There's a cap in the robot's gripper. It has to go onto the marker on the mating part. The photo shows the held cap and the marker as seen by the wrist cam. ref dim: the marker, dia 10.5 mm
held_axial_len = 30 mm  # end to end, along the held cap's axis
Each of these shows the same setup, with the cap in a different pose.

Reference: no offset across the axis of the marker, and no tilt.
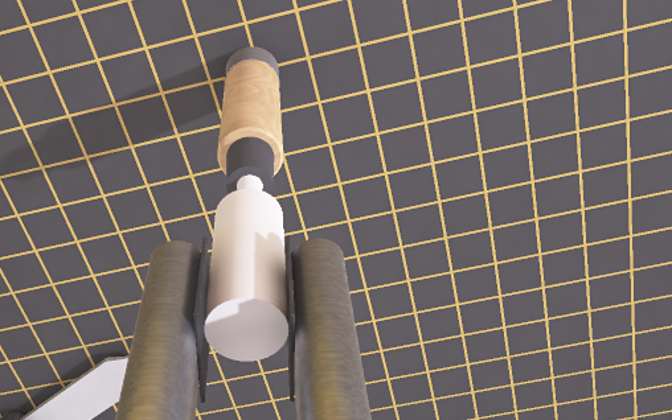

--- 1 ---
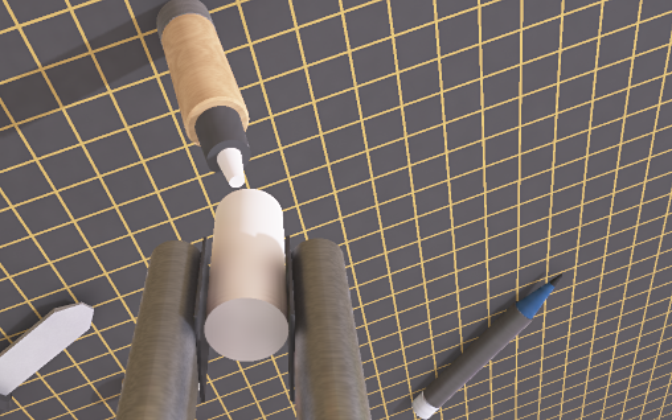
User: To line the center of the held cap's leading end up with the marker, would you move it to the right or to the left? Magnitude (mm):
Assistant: Left, 0.1 mm

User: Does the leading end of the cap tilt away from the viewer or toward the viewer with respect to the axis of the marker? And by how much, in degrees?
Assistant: Away, 13.4 degrees
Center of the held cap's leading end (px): (249, 216)

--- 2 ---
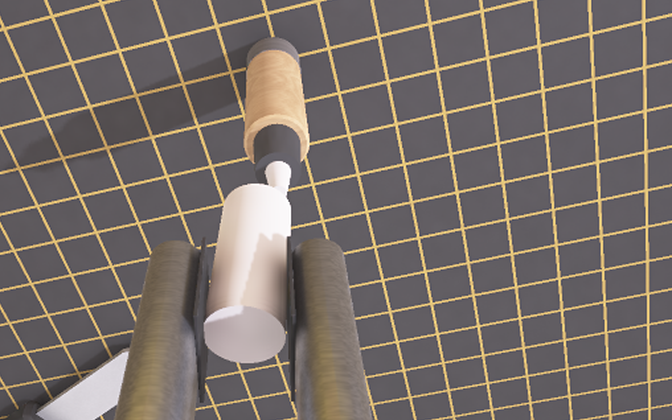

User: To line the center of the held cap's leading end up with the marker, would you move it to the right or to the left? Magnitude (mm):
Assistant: Right, 4.2 mm

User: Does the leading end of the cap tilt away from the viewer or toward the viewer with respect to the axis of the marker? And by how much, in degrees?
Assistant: Toward, 4.9 degrees
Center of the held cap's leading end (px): (257, 209)

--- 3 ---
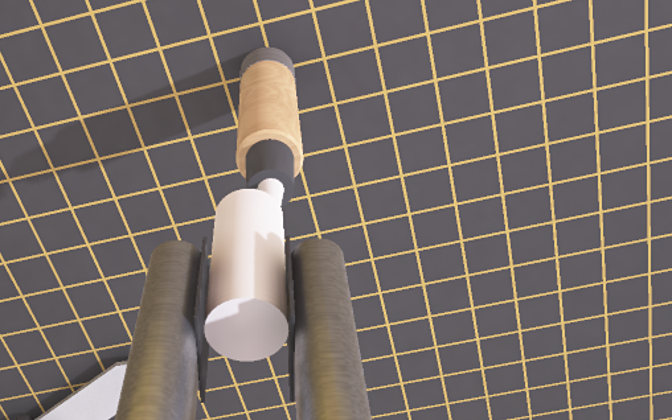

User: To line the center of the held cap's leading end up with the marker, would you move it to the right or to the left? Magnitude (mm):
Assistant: Right, 4.2 mm

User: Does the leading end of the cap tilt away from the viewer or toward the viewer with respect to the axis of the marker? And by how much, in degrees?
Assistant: 0.0 degrees
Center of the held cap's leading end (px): (249, 216)

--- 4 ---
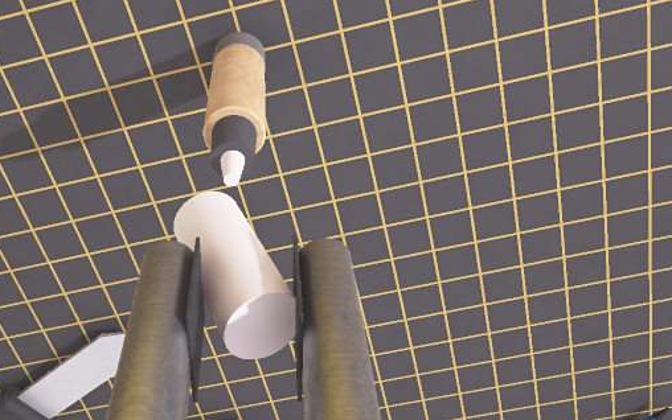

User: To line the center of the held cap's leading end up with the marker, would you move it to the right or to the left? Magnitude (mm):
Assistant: Right, 4.2 mm

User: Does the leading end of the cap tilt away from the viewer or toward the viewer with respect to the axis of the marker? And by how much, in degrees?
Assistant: Away, 2.7 degrees
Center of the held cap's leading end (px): (206, 219)

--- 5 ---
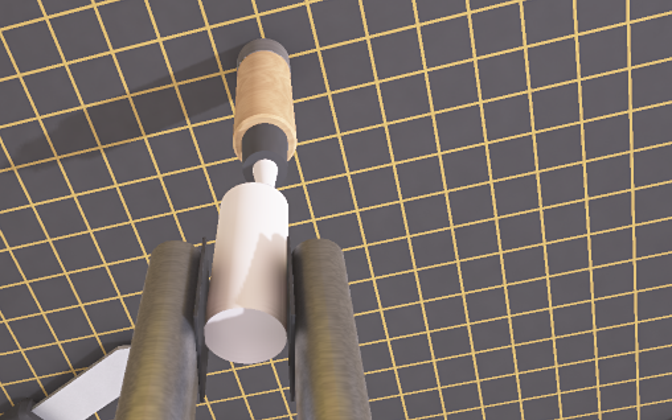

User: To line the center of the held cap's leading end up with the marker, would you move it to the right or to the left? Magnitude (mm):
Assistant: Right, 2.1 mm

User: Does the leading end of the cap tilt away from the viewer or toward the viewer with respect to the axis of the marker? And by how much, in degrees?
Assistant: Toward, 6.5 degrees
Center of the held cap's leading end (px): (254, 208)
